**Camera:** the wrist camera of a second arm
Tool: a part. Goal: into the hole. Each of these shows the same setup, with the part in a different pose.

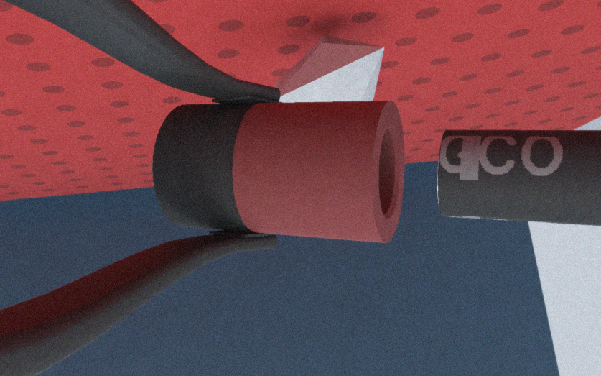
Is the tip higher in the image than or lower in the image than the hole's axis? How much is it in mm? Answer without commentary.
0 mm
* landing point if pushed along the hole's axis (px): [390, 171]

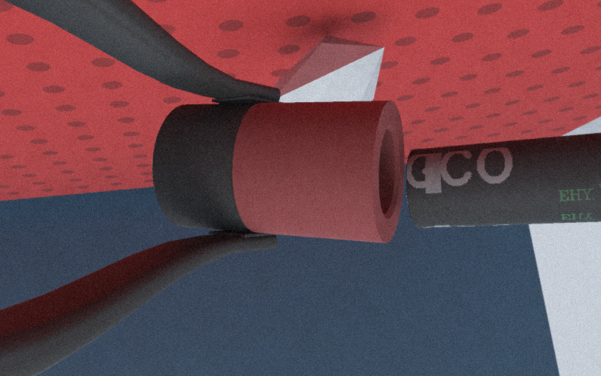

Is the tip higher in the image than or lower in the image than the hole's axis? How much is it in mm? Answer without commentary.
lower, 4 mm
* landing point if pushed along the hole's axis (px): [400, 188]
